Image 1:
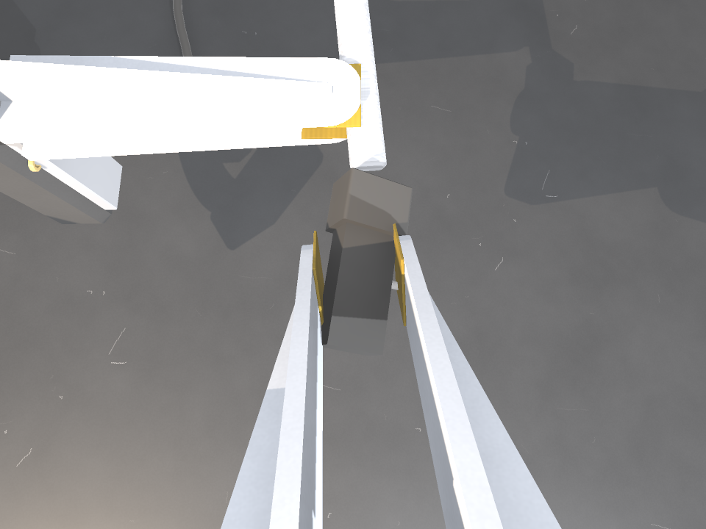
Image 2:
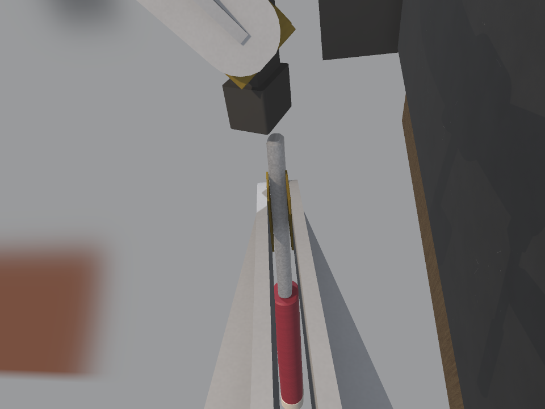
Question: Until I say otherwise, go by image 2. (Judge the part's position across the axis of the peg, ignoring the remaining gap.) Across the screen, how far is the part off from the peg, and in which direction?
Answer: 3.8 mm to the left
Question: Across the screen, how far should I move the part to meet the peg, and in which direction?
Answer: 3.8 mm to the right
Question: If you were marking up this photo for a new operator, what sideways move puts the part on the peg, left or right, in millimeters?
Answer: Right, 3.8 mm
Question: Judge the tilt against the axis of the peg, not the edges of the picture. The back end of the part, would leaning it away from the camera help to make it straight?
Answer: Yes
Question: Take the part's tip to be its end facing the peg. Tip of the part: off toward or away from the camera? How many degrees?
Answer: Away, 13°
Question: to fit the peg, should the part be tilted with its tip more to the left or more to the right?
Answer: left
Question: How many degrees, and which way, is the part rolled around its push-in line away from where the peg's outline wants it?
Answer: 21° clockwise.
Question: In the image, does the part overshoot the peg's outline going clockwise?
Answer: Yes.
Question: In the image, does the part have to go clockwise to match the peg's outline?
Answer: No.
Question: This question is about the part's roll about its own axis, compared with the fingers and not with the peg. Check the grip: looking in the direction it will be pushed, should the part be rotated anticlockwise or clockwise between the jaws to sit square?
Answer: It should be rotated anticlockwise between the jaws.
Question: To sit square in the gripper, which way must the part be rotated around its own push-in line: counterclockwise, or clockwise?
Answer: It must be rotated counterclockwise, by 27 degrees.
